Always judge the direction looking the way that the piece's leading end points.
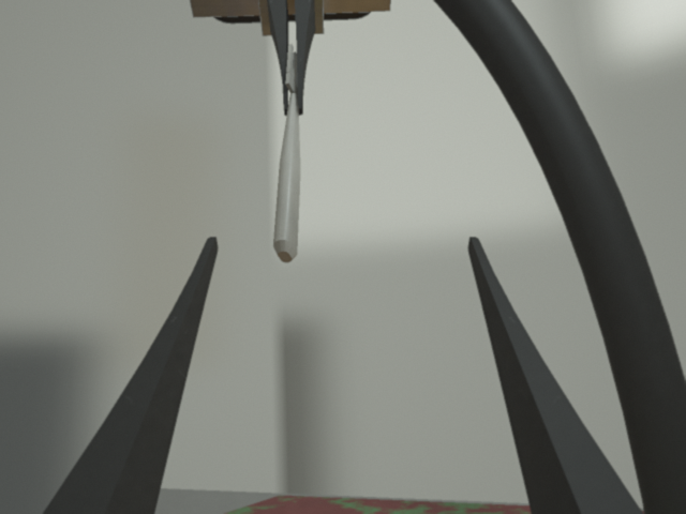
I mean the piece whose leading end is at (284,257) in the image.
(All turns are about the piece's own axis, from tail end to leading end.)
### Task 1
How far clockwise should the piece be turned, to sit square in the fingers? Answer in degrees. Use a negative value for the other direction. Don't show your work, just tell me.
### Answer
-18.7
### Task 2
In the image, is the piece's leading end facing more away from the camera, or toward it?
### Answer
Toward
